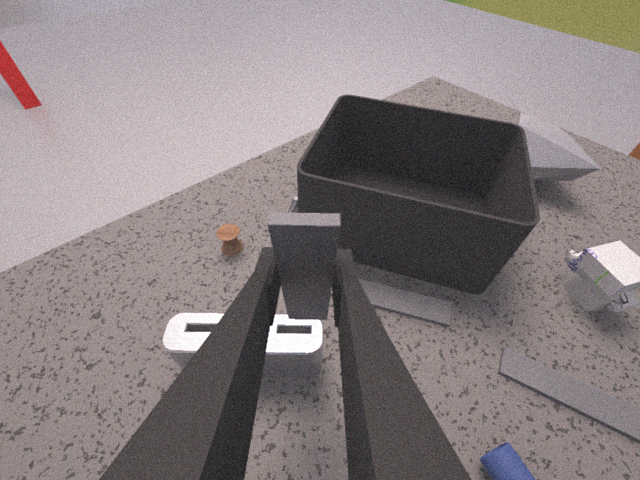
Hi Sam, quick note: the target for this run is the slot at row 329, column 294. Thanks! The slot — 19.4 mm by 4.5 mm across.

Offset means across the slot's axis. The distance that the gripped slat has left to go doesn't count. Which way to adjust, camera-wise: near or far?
Far.
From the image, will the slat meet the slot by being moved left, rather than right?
Yes
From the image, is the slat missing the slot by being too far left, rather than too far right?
No
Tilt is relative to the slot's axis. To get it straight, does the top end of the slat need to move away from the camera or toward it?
Away
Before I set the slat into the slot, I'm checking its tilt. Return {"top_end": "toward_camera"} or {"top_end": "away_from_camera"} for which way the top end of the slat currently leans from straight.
{"top_end": "toward_camera"}
